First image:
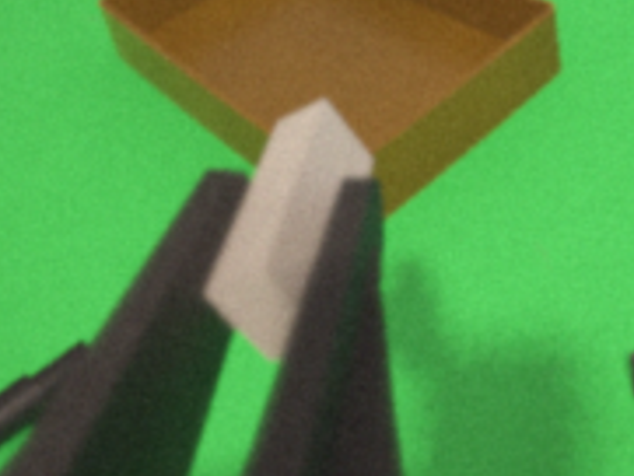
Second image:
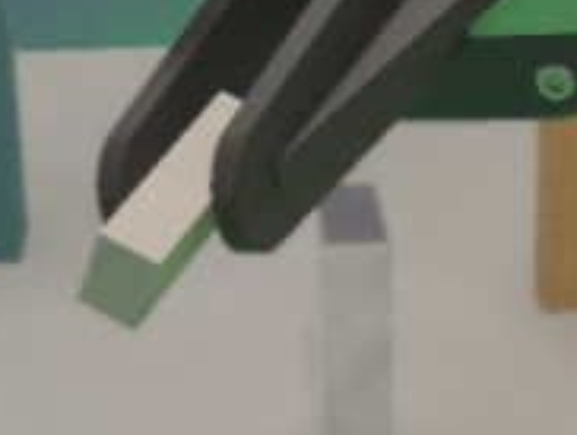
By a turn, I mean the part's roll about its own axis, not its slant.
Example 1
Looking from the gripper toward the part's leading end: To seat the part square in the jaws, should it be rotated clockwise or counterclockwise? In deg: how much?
32° clockwise

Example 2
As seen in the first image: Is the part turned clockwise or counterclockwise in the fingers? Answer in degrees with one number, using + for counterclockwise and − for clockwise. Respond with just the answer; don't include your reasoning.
32

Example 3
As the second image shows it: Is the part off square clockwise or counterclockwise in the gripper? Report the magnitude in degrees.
32° clockwise
